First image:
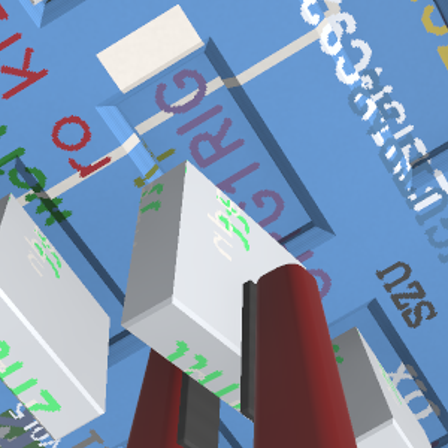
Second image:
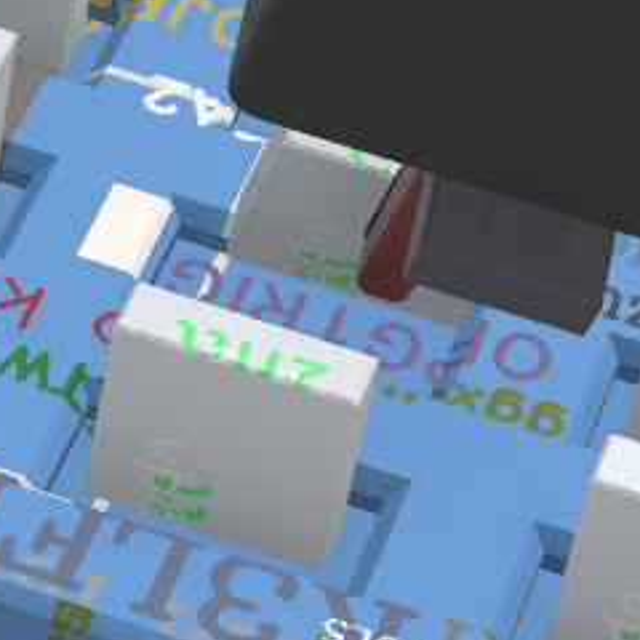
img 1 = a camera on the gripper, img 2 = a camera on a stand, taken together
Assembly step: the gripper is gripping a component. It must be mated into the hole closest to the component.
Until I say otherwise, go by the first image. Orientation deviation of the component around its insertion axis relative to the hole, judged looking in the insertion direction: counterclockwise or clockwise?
counterclockwise

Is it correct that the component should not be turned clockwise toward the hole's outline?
No

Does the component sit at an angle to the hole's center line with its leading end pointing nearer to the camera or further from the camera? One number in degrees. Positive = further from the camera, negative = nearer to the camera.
-16

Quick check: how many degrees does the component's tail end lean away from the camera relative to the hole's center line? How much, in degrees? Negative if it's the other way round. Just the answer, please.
16

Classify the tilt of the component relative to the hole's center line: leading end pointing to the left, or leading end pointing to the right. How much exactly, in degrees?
10° right

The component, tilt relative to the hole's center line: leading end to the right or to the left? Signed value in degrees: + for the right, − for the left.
10

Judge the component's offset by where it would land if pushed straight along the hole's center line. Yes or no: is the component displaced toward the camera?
No

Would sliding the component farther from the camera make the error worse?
Yes
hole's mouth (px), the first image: (220, 174)
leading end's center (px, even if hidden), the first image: (227, 227)
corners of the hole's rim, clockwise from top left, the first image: (115, 110), (205, 56), (317, 232), (234, 280)
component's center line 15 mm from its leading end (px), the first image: (223, 314)
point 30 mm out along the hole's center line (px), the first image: (244, 283)
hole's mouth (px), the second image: (305, 295)
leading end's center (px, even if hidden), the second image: (347, 264)
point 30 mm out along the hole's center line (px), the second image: (353, 72)
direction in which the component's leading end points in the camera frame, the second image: [-0.17, 0.50, 0.85]
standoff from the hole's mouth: 7.6 mm
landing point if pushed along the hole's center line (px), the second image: (335, 319)
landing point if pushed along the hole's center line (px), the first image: (222, 202)

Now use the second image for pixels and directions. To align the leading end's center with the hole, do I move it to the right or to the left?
left

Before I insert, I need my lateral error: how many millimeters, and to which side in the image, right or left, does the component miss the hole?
3.5 mm, right
